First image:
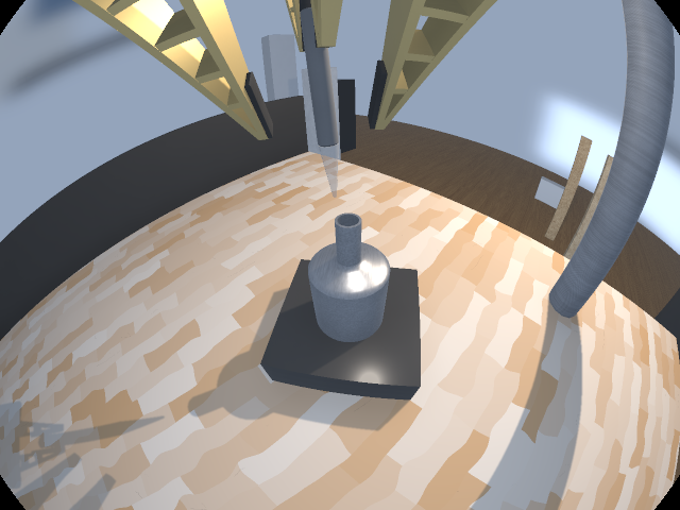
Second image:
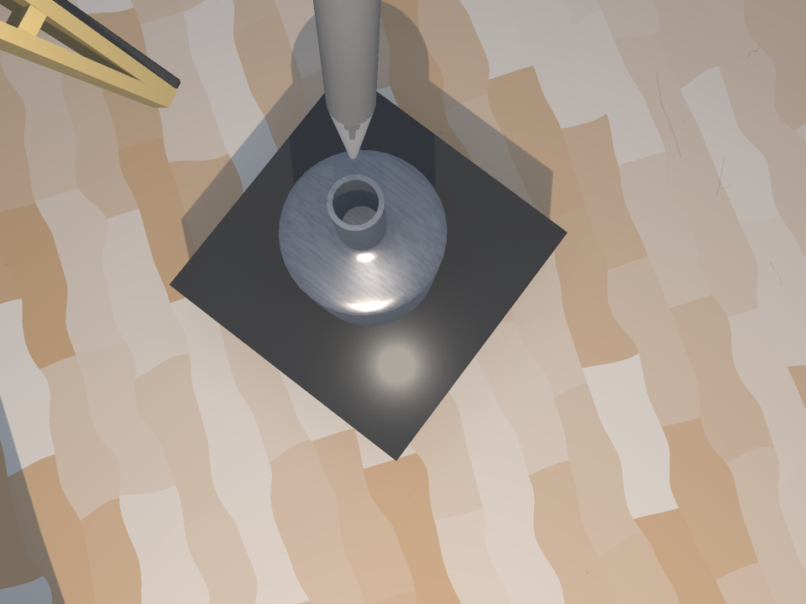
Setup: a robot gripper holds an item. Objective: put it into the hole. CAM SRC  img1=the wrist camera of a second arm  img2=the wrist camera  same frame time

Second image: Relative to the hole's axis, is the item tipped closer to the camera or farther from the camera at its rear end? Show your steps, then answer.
If it were straight, the item would be seen about 19° from end-on
It's seen about 21° from end-on
Its rear end leans 21 - 19 = 2° farther from the camera, so its tip points closer to the camera
Answer: farther
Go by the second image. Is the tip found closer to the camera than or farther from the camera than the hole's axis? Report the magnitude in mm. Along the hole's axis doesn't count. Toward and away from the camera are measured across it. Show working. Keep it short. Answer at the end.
The second image: tip at (353, 155), hole at (355, 202)
The first image: tip at (334, 196), hole at (348, 220)
Let g be the gap along the axis, d the offset away from the second image's camera, and s the offset to the right in the second image
s ≈ 2.4 mm
In the second image it looks 12.7 mm out along the axis: 0.26 g + 0.97 d - 0.02 s = 12.7
In the first image it looks 14.1 mm out along the axis: 0.83 g - 0.37 d + 0.41 s = 14.1
Solving: g = 19.3 mm, d = 8.0 mm
Answer: 8.0 mm farther
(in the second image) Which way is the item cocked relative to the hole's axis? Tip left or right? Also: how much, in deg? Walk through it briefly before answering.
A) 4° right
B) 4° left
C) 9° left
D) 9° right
Tip at (353, 155)
50 mm back along its center line: (349, 62)
If it were straight, that would be at (335, 72)
The difference has a component of 15.7 px right
At about 5.06 px/mm, that's 15.7 / 5.06 = 3.1 mm
Its rear end leans asin(3.1 / 50) = 4° that way, so its tip points left
Answer: B
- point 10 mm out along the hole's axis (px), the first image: (347, 206)
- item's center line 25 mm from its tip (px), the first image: (329, 156)
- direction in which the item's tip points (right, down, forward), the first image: [0.10, 0.76, 0.64]
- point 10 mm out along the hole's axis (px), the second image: (353, 193)
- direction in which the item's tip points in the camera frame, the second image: [-0.06, 0.14, 0.99]
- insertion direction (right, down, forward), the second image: [-0.01, 0.10, 1.00]
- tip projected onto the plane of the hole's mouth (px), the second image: (357, 175)
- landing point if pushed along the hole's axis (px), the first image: (336, 223)
